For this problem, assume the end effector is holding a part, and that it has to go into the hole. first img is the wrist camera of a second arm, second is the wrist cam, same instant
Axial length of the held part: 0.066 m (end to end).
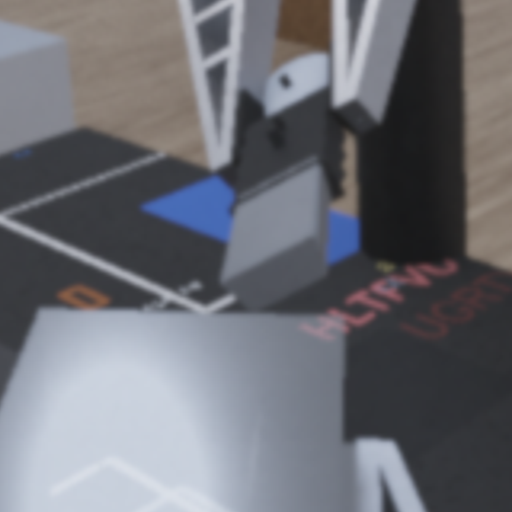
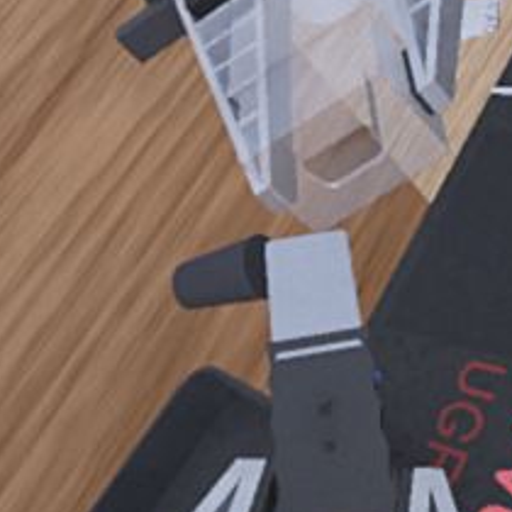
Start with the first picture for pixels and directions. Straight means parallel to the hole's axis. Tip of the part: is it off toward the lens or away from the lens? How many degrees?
Toward the lens, 4°

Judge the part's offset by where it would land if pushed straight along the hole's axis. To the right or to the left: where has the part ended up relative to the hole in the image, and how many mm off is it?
To the right, 6.7 mm

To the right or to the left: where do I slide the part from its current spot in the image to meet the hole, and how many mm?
To the left, 6.7 mm

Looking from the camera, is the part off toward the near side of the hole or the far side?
Near side

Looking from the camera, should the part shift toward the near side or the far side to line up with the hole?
Far side

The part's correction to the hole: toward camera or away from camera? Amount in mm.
Away from camera, 3.6 mm.
